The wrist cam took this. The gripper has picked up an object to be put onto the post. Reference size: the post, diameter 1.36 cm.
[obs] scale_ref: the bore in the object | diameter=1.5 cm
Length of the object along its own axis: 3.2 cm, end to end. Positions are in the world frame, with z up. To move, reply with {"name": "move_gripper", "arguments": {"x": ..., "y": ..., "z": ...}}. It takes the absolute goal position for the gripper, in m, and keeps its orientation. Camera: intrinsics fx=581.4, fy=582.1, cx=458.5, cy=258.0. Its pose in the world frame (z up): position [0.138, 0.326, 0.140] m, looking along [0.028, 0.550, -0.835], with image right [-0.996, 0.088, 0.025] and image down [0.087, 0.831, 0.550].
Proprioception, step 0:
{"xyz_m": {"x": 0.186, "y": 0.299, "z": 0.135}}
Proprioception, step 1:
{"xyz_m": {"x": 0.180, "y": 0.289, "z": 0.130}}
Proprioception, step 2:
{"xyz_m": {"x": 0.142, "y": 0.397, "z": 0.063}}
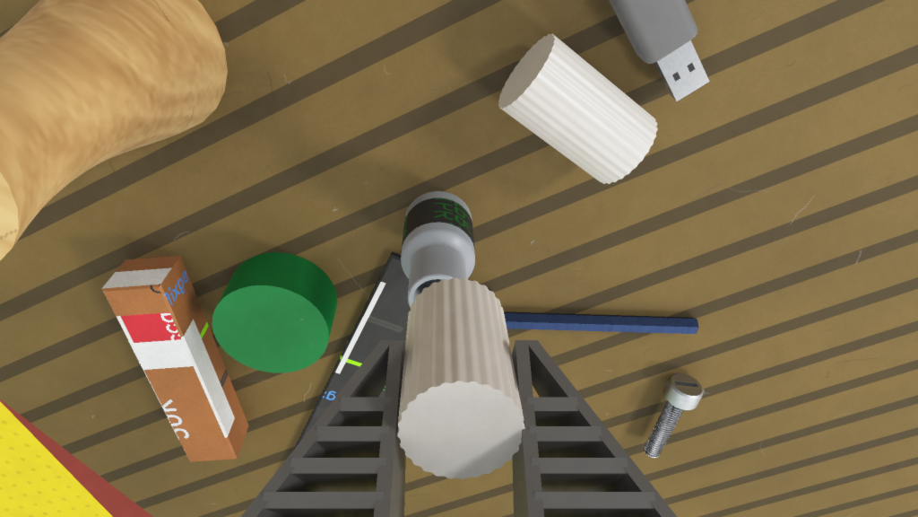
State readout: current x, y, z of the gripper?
{"x": 0.142, "y": 0.397, "z": 0.063}
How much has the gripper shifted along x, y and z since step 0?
{"x": -0.044, "y": 0.098, "z": -0.072}
